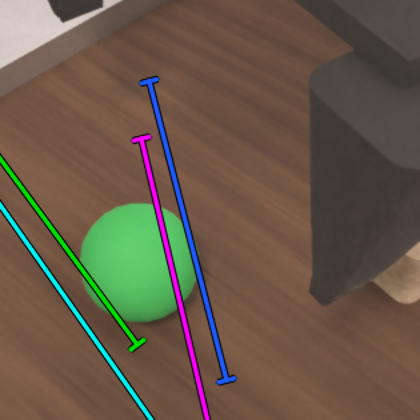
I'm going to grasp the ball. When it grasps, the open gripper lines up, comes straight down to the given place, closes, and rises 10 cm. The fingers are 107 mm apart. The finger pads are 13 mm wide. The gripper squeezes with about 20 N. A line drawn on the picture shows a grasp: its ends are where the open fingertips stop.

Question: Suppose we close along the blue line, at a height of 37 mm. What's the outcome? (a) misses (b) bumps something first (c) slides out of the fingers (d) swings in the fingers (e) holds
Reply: a
